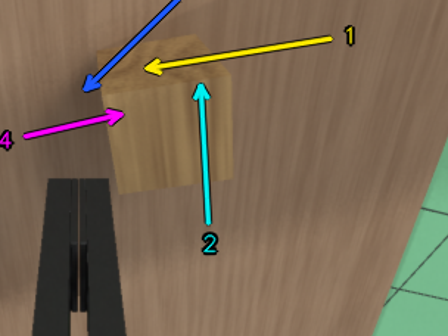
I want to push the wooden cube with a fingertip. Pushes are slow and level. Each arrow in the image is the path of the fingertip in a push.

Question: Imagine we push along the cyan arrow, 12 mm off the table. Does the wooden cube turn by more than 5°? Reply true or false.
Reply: true
